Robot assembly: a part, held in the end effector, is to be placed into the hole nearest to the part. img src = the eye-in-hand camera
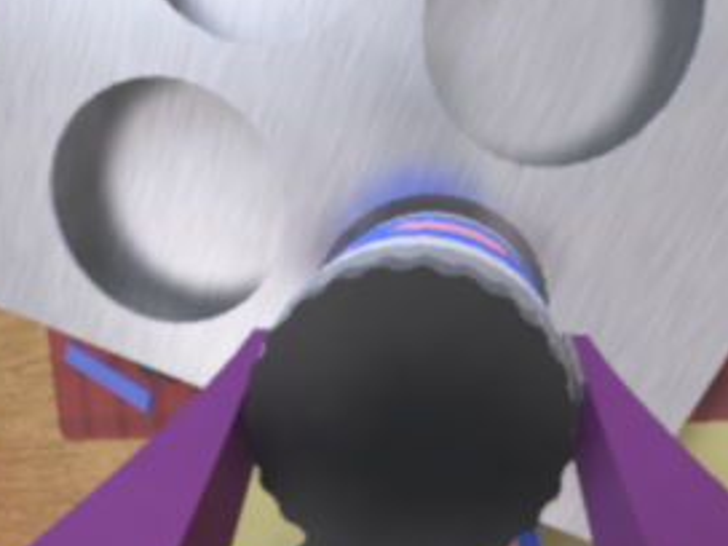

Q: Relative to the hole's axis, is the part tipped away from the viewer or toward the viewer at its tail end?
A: Toward
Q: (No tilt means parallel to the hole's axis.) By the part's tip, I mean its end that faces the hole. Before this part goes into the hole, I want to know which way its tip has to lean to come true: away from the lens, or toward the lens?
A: Toward the lens
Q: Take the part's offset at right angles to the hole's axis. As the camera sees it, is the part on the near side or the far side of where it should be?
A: the near side
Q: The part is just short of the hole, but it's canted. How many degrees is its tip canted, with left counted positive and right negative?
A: -3°
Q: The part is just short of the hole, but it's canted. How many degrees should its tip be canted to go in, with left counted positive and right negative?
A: +3°
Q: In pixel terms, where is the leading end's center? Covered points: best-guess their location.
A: [428, 322]
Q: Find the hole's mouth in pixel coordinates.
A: [428, 315]
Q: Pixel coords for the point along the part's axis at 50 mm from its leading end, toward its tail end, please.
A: [417, 373]
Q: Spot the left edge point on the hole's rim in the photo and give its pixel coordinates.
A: [311, 319]
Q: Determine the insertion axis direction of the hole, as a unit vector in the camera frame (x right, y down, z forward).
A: [0.10, -0.39, 0.92]
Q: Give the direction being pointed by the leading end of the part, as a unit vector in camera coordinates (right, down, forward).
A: [0.15, -0.33, 0.93]
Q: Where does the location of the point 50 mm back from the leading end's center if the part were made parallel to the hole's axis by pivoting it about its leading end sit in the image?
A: [430, 387]
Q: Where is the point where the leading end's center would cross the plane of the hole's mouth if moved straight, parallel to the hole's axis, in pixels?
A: [428, 311]
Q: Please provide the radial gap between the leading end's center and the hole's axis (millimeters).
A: 1.4 mm
